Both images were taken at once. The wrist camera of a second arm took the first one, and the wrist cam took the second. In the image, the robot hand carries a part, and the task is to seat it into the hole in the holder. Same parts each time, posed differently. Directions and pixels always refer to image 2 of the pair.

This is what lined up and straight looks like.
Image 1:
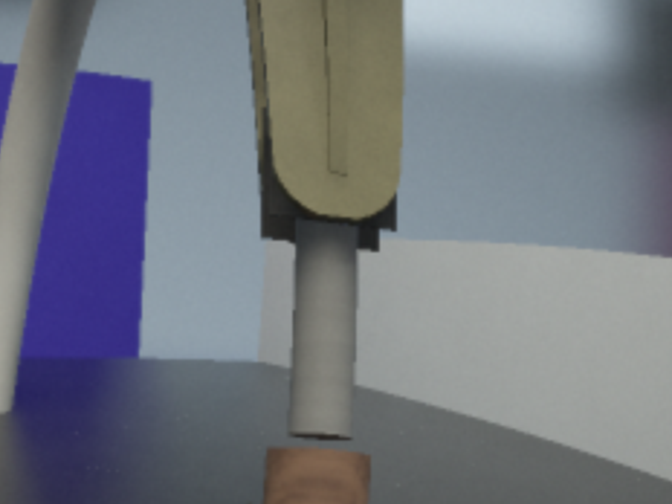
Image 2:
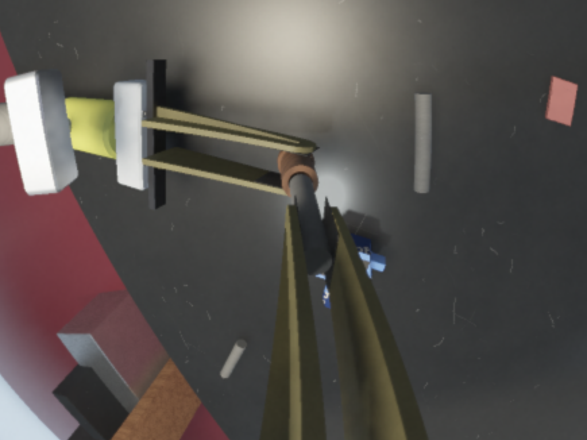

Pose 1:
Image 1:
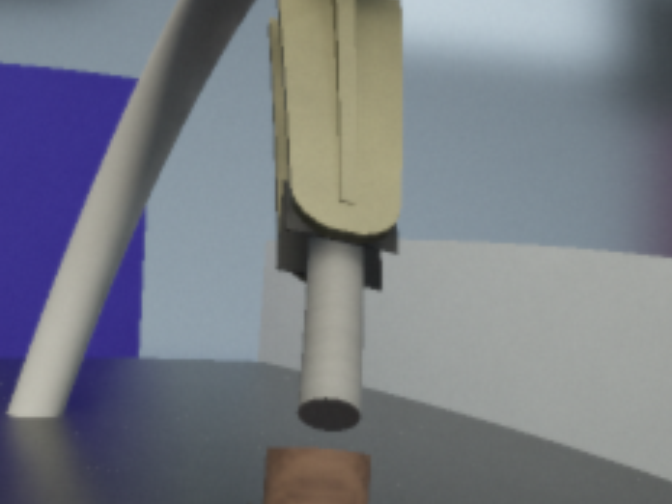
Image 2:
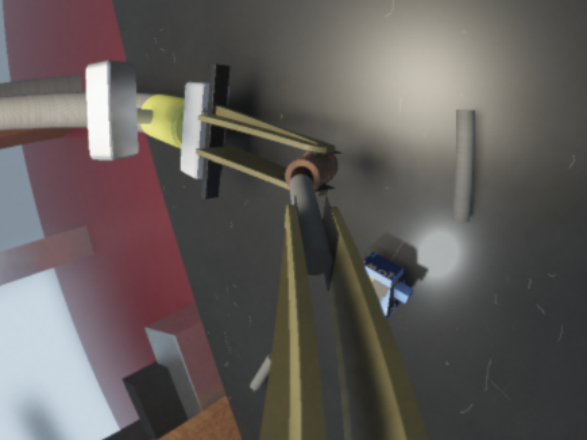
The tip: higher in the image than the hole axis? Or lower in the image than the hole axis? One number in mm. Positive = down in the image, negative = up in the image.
2
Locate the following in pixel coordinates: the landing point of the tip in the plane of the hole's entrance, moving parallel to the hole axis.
(305, 181)
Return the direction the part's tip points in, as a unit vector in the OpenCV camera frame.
[0.13, -0.48, 0.87]
